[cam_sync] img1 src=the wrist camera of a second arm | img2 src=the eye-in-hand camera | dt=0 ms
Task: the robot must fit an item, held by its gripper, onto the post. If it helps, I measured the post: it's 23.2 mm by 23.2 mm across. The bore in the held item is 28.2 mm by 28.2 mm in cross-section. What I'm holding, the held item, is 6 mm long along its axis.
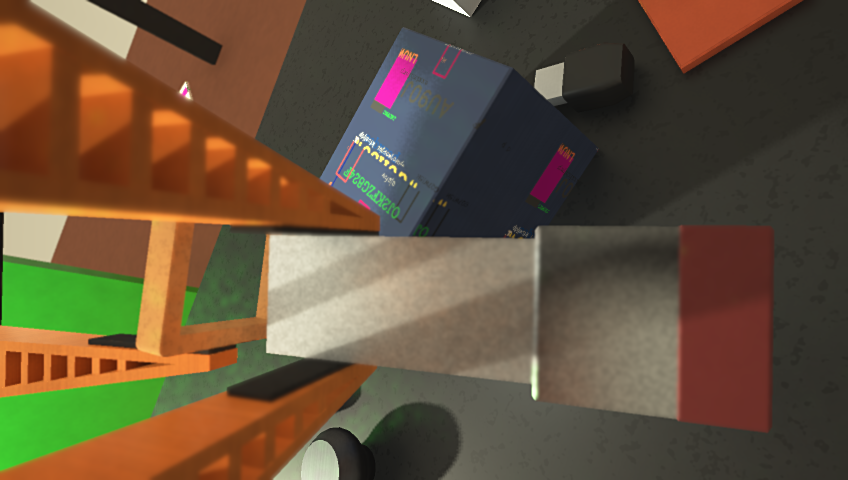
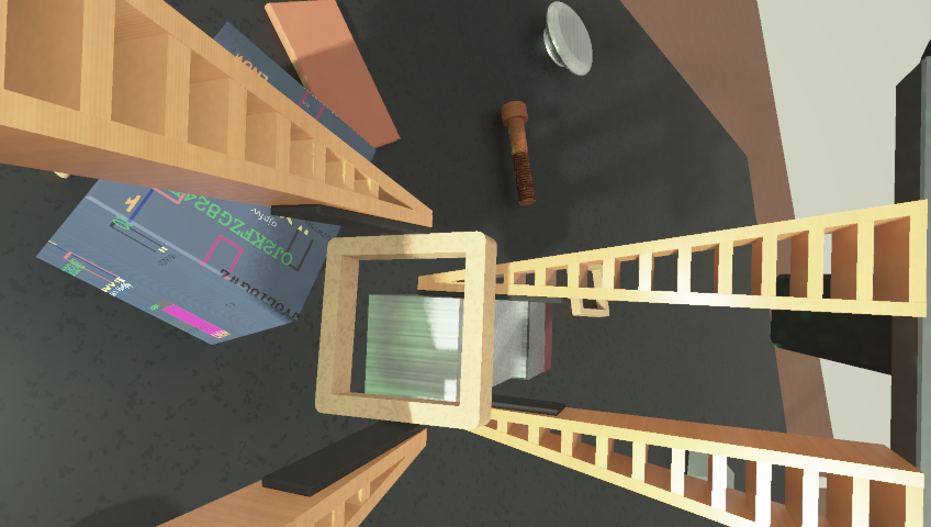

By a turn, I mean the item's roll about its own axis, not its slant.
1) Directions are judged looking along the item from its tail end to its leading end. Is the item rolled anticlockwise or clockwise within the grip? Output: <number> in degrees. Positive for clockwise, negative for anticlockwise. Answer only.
-2

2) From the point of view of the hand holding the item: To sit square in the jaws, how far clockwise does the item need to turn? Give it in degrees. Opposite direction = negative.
2

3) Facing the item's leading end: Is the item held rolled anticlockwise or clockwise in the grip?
Clockwise

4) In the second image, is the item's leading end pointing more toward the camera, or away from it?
Away
